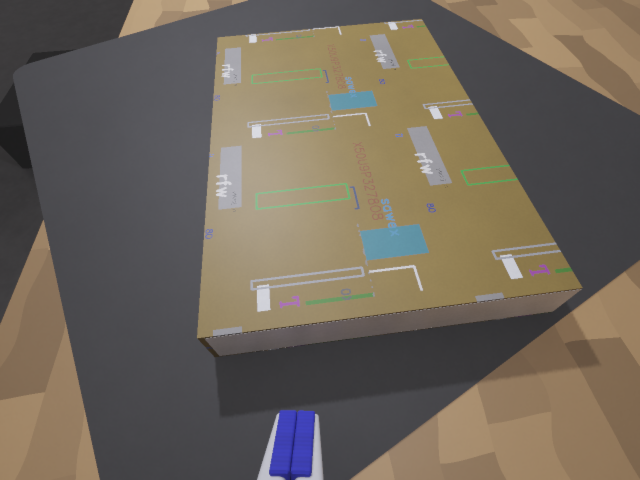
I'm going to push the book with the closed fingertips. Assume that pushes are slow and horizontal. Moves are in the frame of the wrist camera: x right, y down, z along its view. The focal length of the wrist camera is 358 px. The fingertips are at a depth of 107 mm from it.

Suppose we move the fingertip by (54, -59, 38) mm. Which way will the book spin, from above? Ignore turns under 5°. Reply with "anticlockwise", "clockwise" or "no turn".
anticlockwise

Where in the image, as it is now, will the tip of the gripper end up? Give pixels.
(438, 232)

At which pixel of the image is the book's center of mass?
(345, 143)

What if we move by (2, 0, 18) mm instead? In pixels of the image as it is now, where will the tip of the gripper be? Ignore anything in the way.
(307, 400)

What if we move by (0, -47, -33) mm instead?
(288, 280)

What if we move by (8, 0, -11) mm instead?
(325, 449)

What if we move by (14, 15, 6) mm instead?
(344, 465)

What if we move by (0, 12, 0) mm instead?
(298, 467)
